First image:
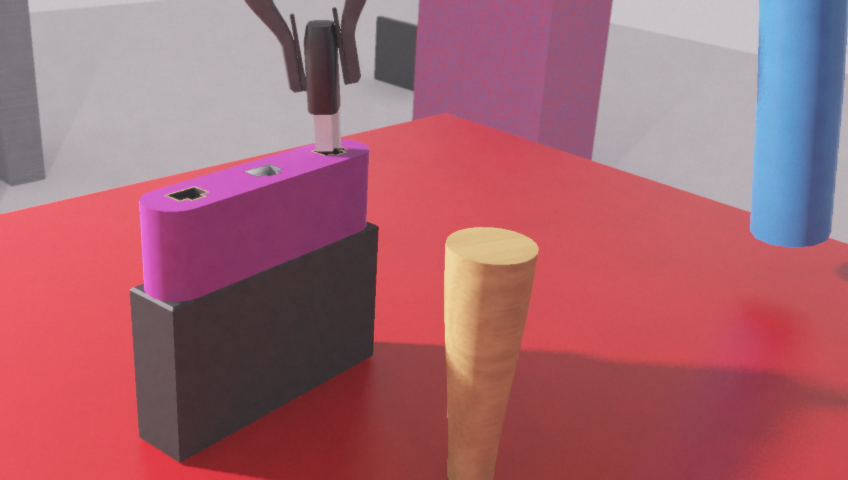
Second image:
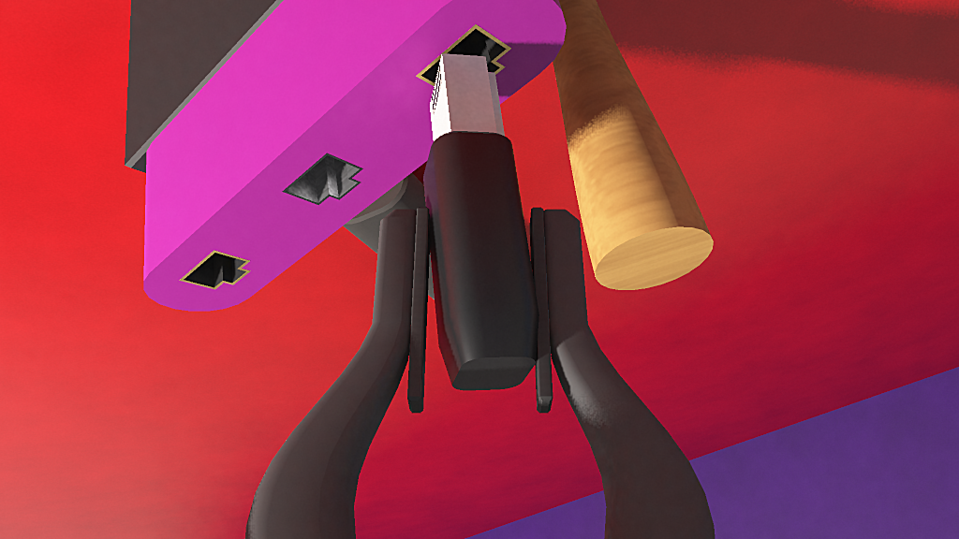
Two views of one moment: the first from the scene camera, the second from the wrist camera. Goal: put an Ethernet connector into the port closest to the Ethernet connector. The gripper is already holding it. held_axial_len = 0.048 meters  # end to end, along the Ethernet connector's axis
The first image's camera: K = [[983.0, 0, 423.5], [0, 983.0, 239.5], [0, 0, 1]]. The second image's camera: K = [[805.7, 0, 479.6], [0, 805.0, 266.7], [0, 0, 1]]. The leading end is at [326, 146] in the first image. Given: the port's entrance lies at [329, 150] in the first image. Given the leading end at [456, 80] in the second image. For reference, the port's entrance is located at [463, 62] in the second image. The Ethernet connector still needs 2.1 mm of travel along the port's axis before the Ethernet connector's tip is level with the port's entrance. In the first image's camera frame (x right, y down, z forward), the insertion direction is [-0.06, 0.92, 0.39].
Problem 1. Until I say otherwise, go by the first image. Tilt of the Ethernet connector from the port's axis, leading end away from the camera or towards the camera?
Away
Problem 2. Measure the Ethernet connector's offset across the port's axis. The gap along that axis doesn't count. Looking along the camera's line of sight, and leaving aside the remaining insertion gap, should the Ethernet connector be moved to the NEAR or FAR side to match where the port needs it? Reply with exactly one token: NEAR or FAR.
FAR
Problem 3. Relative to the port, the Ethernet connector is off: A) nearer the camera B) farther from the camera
A
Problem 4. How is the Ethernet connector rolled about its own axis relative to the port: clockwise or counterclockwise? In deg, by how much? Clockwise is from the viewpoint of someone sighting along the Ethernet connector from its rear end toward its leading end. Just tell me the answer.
Counterclockwise, 35 degrees
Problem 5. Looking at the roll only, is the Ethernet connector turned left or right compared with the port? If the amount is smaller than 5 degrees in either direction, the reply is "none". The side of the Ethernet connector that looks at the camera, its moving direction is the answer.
Right
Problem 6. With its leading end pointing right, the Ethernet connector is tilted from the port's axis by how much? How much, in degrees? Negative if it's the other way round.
4
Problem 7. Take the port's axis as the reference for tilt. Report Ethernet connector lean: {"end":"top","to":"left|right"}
{"end":"top","to":"left"}
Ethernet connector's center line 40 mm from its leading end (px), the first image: [320, 45]
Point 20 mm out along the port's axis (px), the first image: [331, 100]
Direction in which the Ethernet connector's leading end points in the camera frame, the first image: [0.01, 0.90, 0.43]
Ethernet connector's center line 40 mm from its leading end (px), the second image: [485, 315]
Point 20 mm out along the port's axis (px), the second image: [487, 165]
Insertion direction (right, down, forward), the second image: [-0.18, -0.86, 0.48]
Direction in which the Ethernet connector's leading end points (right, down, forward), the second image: [-0.11, -0.88, 0.47]
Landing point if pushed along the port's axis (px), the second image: [454, 70]
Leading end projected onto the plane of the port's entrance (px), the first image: [326, 151]
